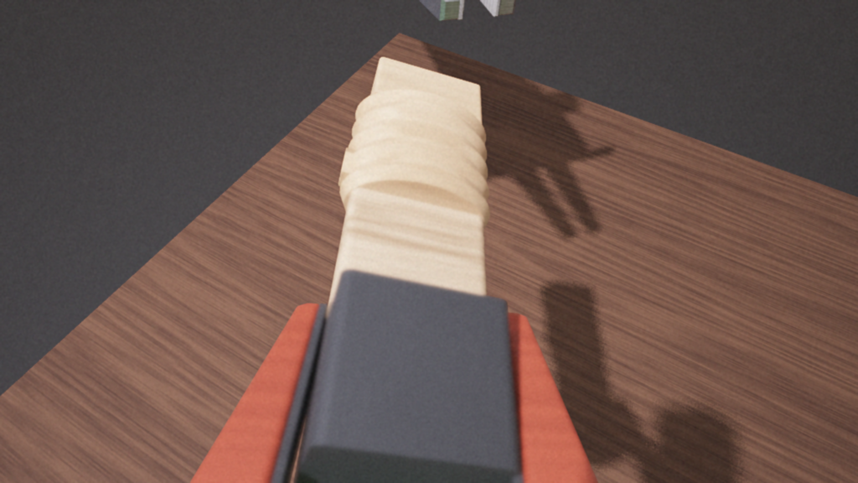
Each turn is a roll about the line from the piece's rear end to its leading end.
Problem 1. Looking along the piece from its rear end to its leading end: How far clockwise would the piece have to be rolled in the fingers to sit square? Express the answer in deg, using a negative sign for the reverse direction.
-15

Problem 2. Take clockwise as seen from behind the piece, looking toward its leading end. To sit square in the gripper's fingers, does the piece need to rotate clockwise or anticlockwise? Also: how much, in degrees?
Anticlockwise, 15 deg

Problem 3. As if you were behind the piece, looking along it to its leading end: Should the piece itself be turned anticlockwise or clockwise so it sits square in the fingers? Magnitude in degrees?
Anticlockwise, 15 deg

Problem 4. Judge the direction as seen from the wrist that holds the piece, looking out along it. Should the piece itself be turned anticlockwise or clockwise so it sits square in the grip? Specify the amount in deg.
Anticlockwise, 15 deg
